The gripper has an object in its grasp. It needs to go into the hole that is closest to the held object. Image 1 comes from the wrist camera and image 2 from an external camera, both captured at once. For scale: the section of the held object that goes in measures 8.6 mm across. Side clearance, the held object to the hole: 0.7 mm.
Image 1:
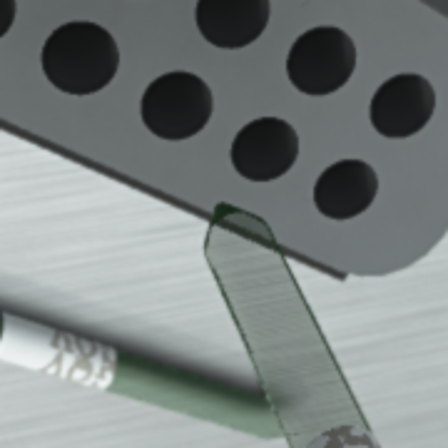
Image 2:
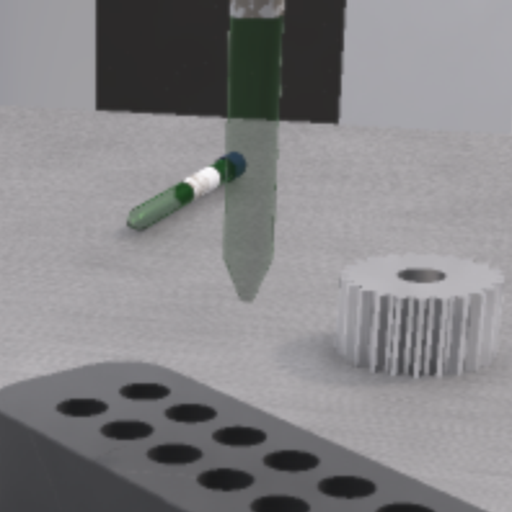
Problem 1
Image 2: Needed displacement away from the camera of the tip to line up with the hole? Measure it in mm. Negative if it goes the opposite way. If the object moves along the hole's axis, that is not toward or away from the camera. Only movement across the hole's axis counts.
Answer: -0.3

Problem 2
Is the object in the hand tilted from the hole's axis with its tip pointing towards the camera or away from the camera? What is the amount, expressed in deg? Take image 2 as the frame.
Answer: 0°
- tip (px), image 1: (222, 209)
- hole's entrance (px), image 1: (176, 106)
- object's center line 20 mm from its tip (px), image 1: (266, 302)
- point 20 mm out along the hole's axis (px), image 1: (213, 184)
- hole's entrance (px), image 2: (239, 436)
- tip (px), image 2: (246, 300)
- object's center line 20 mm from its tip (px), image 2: (250, 186)
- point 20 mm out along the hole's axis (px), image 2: (243, 329)
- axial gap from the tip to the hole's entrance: 25.2 mm
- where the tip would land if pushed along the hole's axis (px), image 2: (241, 435)
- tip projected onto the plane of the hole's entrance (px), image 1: (174, 109)

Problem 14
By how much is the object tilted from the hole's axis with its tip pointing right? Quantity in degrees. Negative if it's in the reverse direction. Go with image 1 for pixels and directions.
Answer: 0

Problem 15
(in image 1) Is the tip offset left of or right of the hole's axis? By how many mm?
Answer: 0.4 mm left

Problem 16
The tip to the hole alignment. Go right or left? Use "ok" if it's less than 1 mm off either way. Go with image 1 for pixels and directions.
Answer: ok
